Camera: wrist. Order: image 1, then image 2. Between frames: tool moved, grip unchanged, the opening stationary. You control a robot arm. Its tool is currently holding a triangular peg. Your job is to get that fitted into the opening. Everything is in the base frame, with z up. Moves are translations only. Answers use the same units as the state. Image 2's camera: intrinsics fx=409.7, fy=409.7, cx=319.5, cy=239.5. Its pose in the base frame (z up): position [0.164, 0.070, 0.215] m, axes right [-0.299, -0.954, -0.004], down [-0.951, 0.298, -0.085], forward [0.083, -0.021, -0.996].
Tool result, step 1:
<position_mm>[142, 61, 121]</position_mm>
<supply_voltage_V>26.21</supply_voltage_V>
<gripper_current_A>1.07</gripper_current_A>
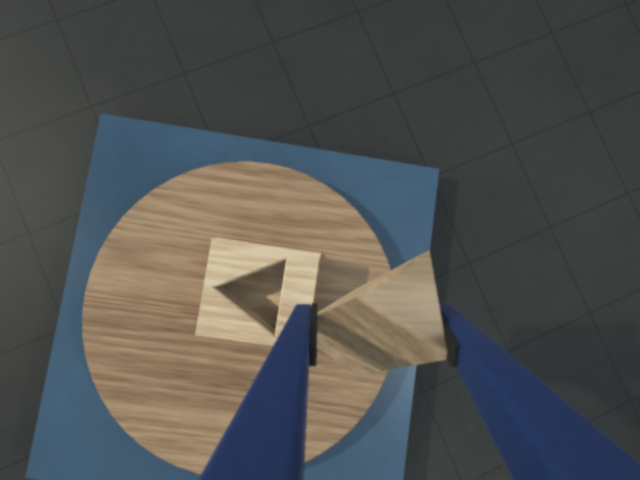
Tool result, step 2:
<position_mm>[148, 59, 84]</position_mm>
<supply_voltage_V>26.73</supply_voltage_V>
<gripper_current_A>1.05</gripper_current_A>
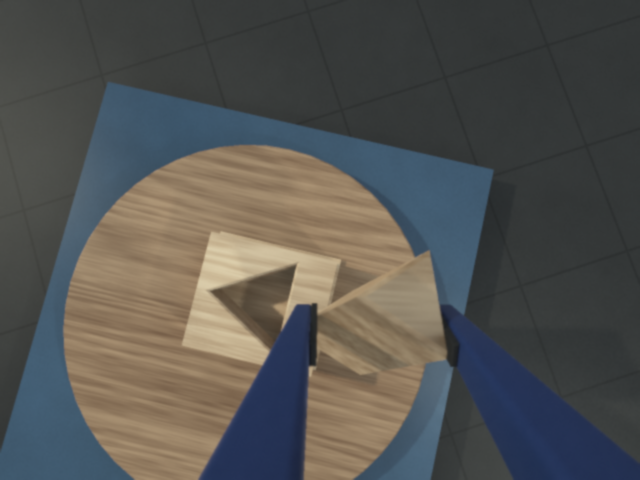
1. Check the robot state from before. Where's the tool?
[148, 59, 84]
